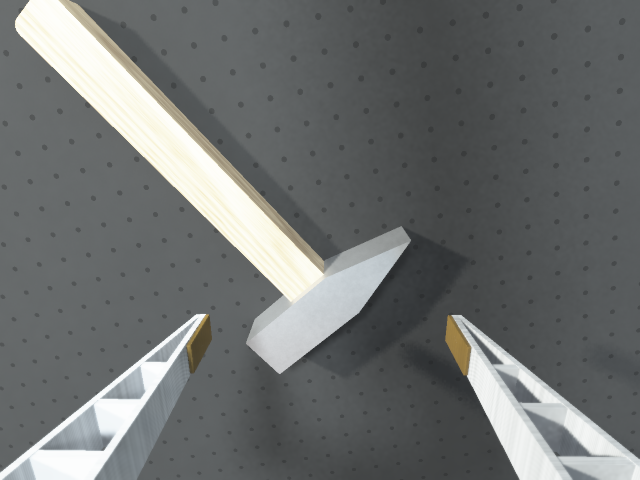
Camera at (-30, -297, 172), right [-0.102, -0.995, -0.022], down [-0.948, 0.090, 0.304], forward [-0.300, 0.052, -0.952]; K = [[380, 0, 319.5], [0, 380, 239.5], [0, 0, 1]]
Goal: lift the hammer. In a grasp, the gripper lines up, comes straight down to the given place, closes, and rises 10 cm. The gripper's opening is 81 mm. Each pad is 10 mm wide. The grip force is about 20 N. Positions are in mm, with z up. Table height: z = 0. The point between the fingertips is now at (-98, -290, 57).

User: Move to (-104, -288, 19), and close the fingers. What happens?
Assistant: It's held firmly, and lifts cleanly.

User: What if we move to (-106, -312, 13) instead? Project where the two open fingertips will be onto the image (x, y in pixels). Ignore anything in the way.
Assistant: (288, 287) and (466, 287)

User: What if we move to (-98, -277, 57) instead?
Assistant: (174, 329) and (408, 330)

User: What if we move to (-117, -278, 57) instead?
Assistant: (189, 374) and (413, 376)

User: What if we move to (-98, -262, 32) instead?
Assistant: (162, 301) and (359, 301)

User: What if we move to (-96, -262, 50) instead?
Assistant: (138, 317) and (361, 318)
